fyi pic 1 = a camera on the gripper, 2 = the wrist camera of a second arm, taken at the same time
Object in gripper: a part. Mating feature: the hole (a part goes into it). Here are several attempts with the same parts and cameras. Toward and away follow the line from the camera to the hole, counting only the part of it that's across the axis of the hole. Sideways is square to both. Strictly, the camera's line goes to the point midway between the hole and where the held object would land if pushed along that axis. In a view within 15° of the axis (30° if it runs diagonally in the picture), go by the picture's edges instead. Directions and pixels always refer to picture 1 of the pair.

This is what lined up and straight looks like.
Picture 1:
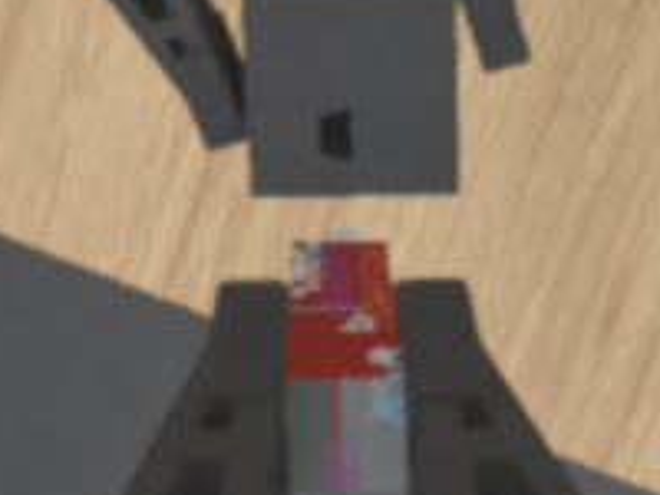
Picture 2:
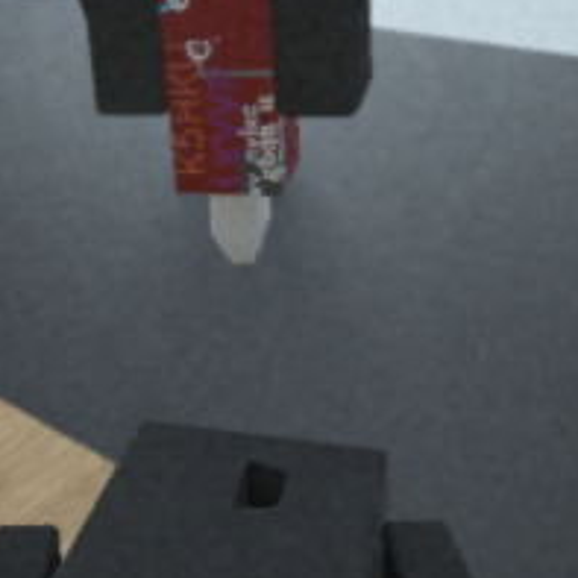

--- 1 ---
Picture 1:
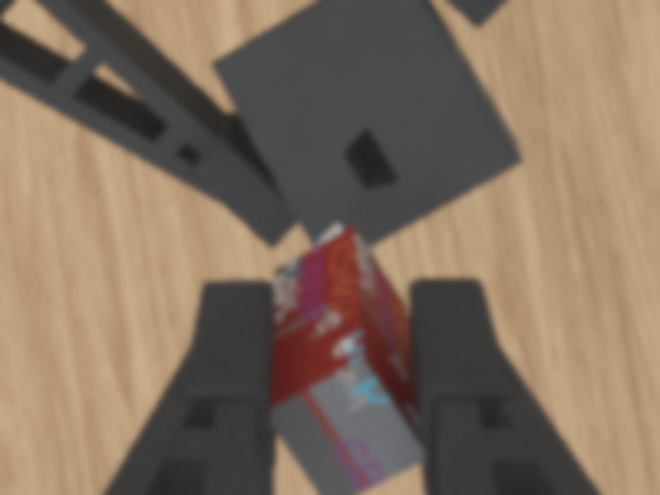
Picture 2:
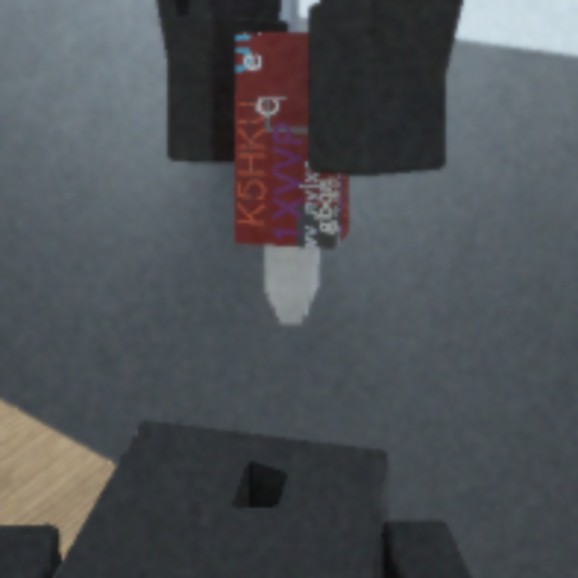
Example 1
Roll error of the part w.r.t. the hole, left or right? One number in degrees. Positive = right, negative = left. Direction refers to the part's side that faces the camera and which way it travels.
0.2

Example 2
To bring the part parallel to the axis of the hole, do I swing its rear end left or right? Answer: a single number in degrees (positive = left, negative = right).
11.9
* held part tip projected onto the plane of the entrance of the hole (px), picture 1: (355, 197)

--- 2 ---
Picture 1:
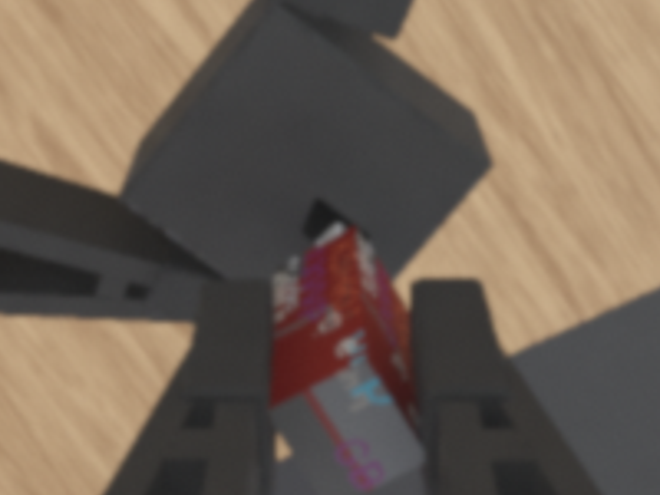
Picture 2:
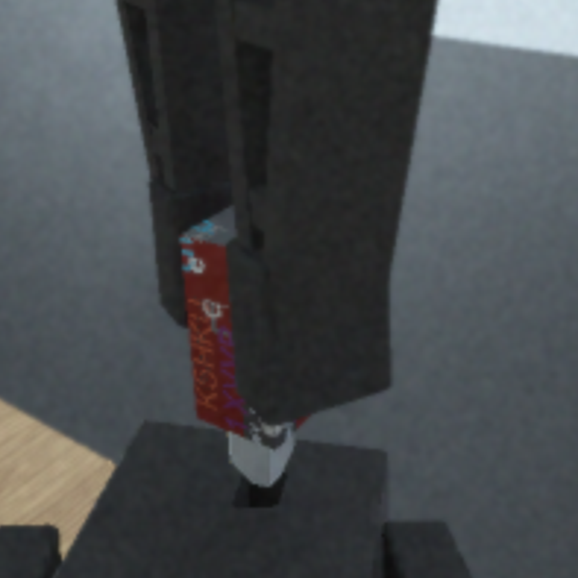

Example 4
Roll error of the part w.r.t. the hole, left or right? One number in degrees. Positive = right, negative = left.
21.5

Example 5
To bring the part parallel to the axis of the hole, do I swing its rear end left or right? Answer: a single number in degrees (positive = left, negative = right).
0.0
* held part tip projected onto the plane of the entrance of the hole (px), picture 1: (339, 241)
